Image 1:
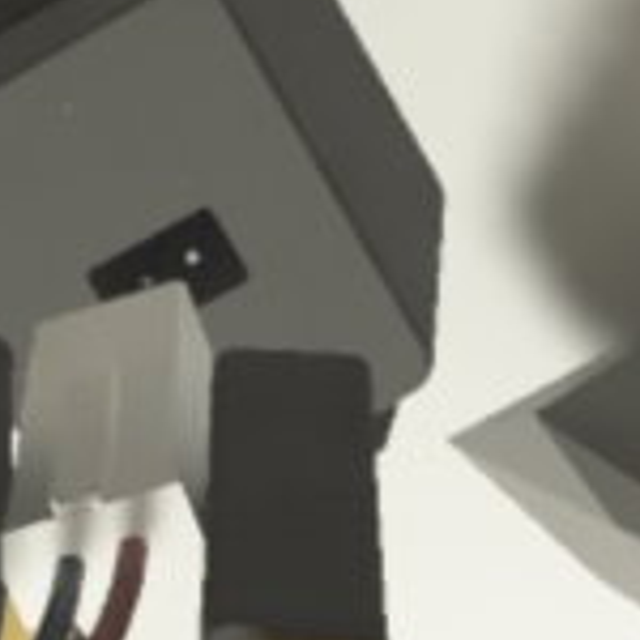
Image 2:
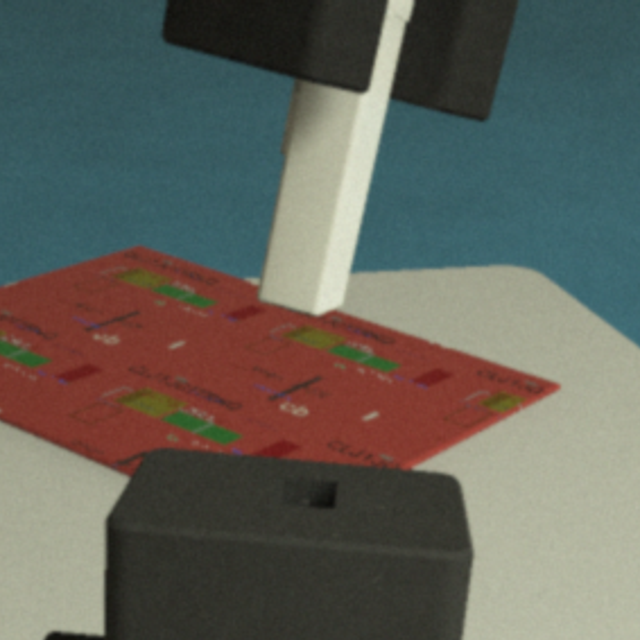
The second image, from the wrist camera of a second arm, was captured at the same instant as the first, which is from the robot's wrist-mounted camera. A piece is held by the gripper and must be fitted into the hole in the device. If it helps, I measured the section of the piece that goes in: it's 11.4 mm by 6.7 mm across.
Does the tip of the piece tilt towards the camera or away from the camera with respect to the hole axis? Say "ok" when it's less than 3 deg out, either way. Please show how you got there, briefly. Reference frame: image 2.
If it were straight, the piece would be seen about 82° from end-on
It's seen about 82° from end-on
Its rear end leans 82 - 82 = 0°
Answer: ok

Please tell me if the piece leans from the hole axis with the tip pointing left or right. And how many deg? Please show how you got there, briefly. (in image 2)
Tip at x=299, y=304
10 mm back along its center line: x=321, y=203
If it were straight, that would be at x=307, y=201
The difference has a component of 14.2 px right
At about 9.83 px/mm, that's 14.2 / 9.83 = 1.4 mm
Its rear end leans asin(1.4 / 10) = 8° that way, so its tip points left
Answer: left, 8 deg

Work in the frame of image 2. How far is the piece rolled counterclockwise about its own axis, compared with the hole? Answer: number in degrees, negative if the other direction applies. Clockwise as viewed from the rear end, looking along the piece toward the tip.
-12

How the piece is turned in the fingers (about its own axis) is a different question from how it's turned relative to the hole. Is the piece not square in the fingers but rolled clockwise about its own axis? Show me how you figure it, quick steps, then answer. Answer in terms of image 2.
Across its tip, its midline runs from x=269, y=295 to x=330, y=312
Square in the fingers, that would run from x=275, y=295 to x=325, y=313
So it's rolled about 22° counterclockwise
Answer: no

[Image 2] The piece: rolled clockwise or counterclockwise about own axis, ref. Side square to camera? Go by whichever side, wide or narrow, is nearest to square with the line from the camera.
clockwise
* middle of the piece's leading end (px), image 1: x=123, y=340
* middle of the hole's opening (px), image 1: x=167, y=276
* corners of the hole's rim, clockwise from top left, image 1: x=82, y=273, x=208, y=203, x=253, y=278, x=128, y=346
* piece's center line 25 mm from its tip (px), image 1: x=105, y=518
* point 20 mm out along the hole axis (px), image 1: x=137, y=365
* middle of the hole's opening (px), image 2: x=305, y=492
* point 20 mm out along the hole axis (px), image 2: x=319, y=304
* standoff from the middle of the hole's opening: 19.9 mm
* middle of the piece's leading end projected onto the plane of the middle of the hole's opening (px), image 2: x=286, y=490
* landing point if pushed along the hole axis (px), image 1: x=155, y=253

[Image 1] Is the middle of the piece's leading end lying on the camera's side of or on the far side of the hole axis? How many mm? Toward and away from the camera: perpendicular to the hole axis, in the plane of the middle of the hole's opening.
camera's side, 1.4 mm
